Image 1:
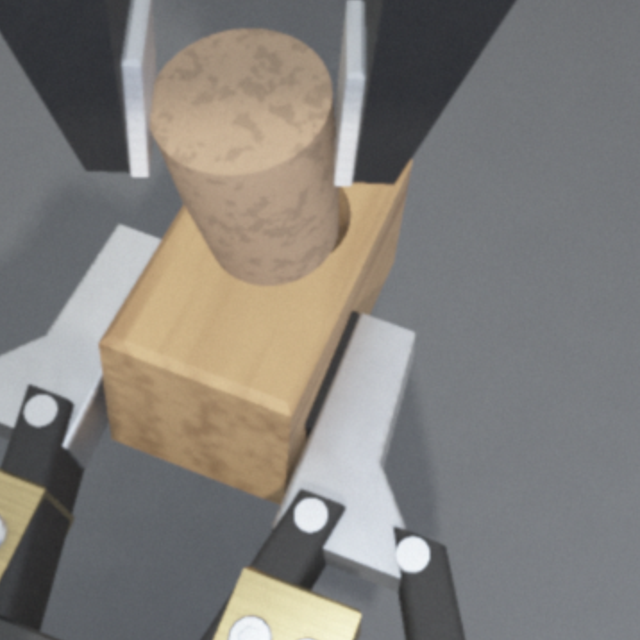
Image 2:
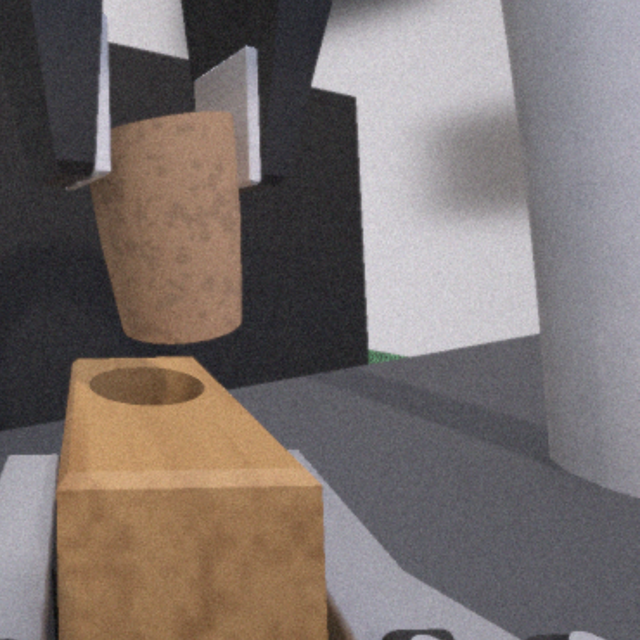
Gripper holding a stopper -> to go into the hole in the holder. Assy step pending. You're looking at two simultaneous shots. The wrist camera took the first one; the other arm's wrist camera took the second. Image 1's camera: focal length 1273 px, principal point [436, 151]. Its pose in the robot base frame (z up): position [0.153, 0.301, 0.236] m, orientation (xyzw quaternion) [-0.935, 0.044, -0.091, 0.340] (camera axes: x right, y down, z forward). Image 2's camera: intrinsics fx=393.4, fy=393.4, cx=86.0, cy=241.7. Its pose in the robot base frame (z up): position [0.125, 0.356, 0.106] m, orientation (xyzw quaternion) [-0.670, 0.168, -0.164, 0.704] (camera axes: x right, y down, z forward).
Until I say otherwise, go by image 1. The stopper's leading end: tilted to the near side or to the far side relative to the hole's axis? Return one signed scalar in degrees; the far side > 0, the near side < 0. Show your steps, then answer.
If it were straight, the stopper would be seen about 36° from end-on
It's seen about 33° from end-on
Its tail end leans 36 - 33 = 3° to the near side, so its leading end points to the far side
Answer: +3

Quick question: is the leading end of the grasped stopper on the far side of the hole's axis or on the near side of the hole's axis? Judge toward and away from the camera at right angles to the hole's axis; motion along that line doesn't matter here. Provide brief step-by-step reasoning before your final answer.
Image 1: leading end at [274, 229], hole at [281, 211]
Image 2: leading end at [180, 322], hole at [145, 383]
Let g be the gap along the axis, d the offset away from image 1's camera, and s the offset to the right in image 1
s ≈ -0.9 mm
In image 1 it looks -2.4 mm out along the axis: 0.59 g + 0.8 d = -2.4
In image 2 it looks 9.0 mm out along the axis: 0.95 g + 0.27 d + 0.15 s = 9.0
Solving: g = 13.2 mm, d = -12.8 mm
Answer: near side

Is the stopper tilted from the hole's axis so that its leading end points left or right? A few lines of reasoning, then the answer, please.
Leading end at [274, 229]
20 mm back along its center line: [251, 142]
If it were straight, that would be at [279, 134]
The difference has a component of 27.4 px left
At about 8.2 px/mm, that's 27.4 / 8.2 = 3.3 mm
Its tail end leans asin(3.3 / 20) = 9° that way, so its leading end points right
Answer: right

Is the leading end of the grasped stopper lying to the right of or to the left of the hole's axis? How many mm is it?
left, 0.9 mm

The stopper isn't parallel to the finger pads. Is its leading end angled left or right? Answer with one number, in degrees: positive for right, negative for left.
+10

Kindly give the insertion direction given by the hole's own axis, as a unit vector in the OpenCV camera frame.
[-0.13, 0.63, 0.76]

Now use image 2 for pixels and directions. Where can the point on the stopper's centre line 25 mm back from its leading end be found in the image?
[158, 158]

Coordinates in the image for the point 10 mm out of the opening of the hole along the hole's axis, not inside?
[144, 328]

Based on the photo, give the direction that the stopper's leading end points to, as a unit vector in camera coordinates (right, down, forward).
[0.15, 0.98, 0.09]

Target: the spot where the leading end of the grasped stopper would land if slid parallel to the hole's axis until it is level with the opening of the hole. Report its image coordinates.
[182, 410]

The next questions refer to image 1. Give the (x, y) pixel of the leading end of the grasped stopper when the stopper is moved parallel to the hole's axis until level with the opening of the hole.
[270, 283]

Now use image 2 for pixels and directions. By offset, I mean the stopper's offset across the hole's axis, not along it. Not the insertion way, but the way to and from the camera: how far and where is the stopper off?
11.5 mm too close to the camera
